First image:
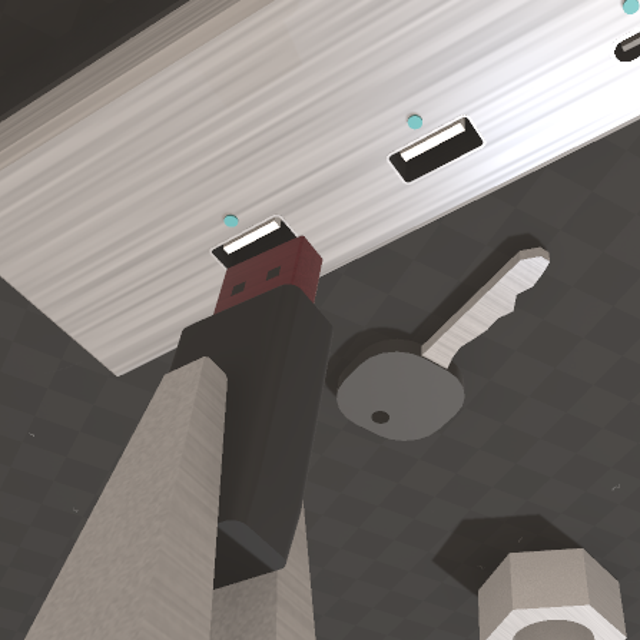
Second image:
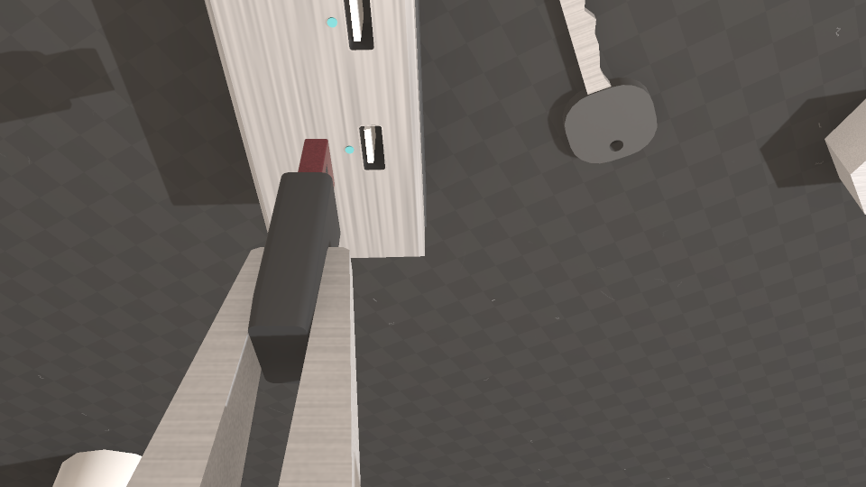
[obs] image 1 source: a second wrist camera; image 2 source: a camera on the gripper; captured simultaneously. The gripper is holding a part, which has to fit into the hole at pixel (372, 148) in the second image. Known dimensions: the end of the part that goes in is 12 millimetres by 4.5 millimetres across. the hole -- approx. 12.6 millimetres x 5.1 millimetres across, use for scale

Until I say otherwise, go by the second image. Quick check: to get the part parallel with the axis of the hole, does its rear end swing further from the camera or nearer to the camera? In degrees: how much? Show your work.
If it were straight, the part would be seen about 38° from end-on
It's seen about 42° from end-on
Its rear end leans 42 - 38 = 4° further from the camera, so its tip points nearer to the camera
Final answer: 4° nearer

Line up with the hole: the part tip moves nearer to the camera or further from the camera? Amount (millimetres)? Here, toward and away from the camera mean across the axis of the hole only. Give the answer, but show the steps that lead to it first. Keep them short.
The second image: tip at (320, 162), hole at (372, 148)
The first image: tip at (274, 263), hole at (254, 245)
Let g be the gap along the axis, d the offset away from the second image's camera, and s the offset to the right in the second image
s ≈ -10.6 mm
In the second image it looks 3.6 mm out along the axis: 0.6 g + 0.8 d + 0.04 s = 3.6
In the first image it looks 2.9 mm across the axis (right is positive): -0.82 d + 0.57 s = 2.9
Solving: g = 21.2 mm, d = -10.9 mm
Final answer: 10.9 mm further

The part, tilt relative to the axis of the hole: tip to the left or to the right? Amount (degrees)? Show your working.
Tip at (320, 162)
30 mm back along its center line: (298, 279)
If it were straight, that would be at (301, 273)
The difference has a component of 2.0 px to the left
At about 6.1 px/mm, that's 2.0 / 6.1 = 0.3 mm
Its rear end leans asin(0.3 / 30) = 1° that way, so its tip points to the right
Final answer: 1° right

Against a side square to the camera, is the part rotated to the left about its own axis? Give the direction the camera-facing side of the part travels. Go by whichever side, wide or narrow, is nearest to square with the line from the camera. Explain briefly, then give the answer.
Across its tip, its midline runs from (308, 161) to (331, 162)
Square to the camera, that would run from (308, 159) to (331, 164)
So it's rolled about 15° to the left
Final answer: Yes

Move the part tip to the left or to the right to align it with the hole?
Right

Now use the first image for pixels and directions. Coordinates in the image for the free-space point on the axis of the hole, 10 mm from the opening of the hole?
(246, 288)

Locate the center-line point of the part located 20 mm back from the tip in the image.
(245, 377)

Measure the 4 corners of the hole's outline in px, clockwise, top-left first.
(210, 250), (277, 215), (299, 239), (231, 273)

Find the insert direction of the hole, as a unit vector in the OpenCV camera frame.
[-0.01, -0.72, 0.70]

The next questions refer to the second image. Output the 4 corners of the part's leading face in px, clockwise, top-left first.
(304, 138), (328, 138), (335, 184), (313, 184)

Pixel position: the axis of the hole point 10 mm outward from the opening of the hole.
(370, 175)

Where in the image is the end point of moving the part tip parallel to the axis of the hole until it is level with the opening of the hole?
(330, 102)

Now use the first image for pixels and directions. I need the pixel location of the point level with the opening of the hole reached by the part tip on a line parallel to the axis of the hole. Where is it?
(290, 167)
